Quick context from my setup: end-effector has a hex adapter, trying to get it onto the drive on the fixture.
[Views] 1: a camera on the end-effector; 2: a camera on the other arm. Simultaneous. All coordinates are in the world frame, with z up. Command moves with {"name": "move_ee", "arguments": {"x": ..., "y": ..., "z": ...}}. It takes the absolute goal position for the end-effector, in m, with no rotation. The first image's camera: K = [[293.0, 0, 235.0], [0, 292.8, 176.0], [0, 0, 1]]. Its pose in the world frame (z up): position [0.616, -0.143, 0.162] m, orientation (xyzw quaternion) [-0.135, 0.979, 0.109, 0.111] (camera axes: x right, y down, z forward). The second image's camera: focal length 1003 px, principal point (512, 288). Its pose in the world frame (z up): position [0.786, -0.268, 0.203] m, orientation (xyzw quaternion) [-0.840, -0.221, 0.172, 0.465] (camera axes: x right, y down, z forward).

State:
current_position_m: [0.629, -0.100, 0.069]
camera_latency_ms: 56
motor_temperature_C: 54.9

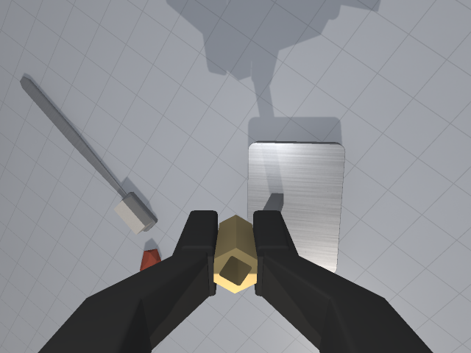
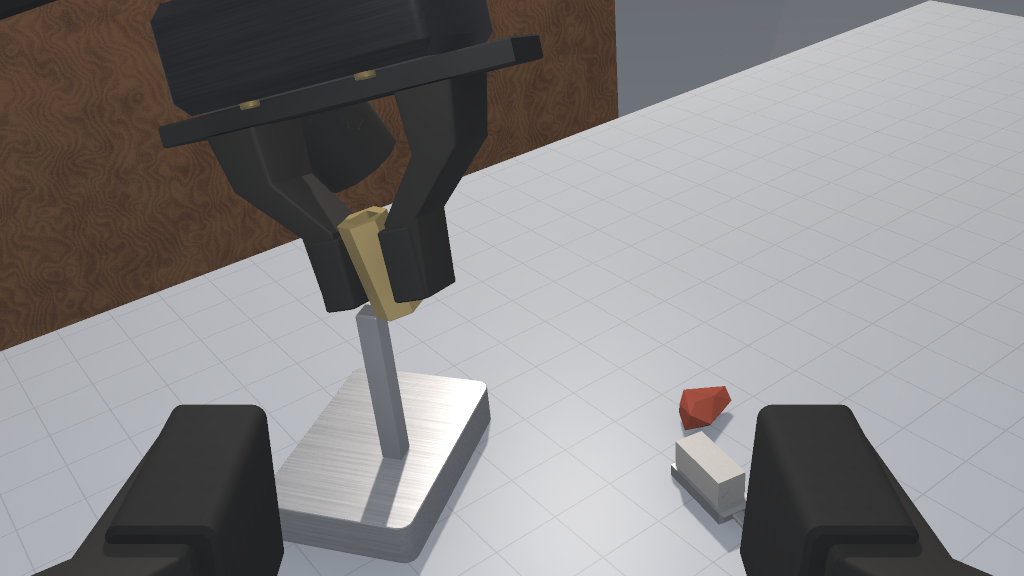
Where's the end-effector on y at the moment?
-0.100
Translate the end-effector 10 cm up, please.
{"name": "move_ee", "arguments": {"x": 0.629, "y": -0.100, "z": 0.169}}
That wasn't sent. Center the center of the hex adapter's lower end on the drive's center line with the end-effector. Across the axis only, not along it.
{"name": "move_ee", "arguments": {"x": 0.620, "y": -0.102, "z": 0.069}}
